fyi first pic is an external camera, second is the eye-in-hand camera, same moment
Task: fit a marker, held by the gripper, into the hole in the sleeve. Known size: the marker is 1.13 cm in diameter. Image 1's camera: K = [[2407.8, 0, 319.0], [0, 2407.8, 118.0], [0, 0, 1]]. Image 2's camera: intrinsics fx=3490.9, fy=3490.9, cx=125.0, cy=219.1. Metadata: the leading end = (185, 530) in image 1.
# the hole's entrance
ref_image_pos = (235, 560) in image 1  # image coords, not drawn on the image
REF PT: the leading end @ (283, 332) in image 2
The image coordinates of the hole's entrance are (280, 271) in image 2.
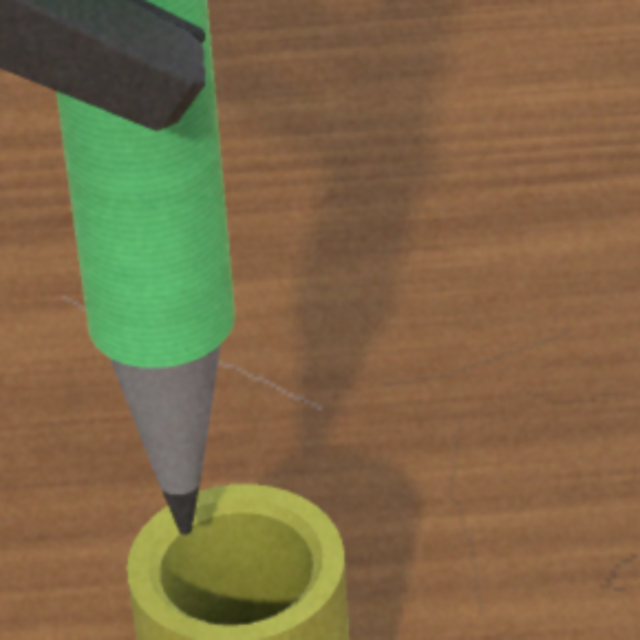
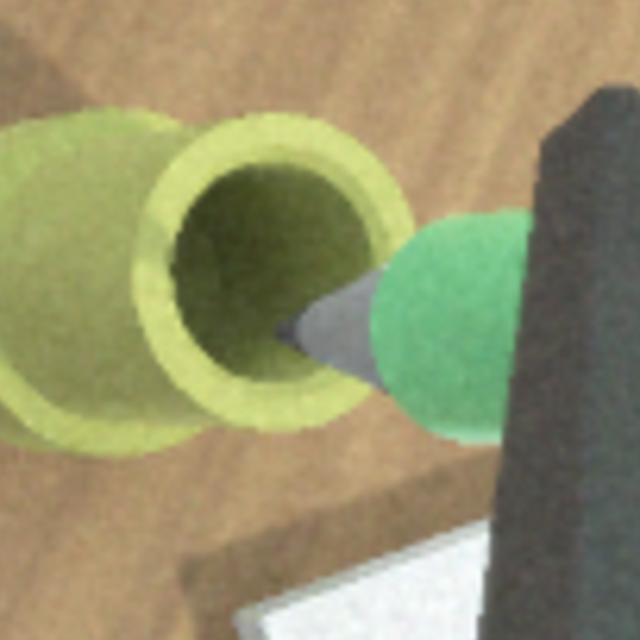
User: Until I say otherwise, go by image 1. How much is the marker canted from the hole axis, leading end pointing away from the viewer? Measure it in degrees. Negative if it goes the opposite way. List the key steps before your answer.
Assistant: If it were straight, the marker would be seen about 45° from end-on
It's seen about 45° from end-on
Its rear end leans 45 - 45 = 0°
Answer: 0
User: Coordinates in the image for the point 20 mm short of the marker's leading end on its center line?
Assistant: (164, 344)
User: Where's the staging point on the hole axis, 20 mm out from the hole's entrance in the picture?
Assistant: (218, 379)
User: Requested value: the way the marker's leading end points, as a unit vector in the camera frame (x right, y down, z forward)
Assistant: [0.05, 0.81, 0.58]
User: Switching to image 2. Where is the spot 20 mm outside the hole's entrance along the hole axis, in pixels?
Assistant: (441, 261)
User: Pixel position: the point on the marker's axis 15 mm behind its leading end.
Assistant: (404, 329)
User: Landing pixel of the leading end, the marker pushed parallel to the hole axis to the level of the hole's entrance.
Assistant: (253, 333)
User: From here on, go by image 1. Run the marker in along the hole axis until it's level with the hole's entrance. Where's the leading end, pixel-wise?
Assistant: (189, 564)
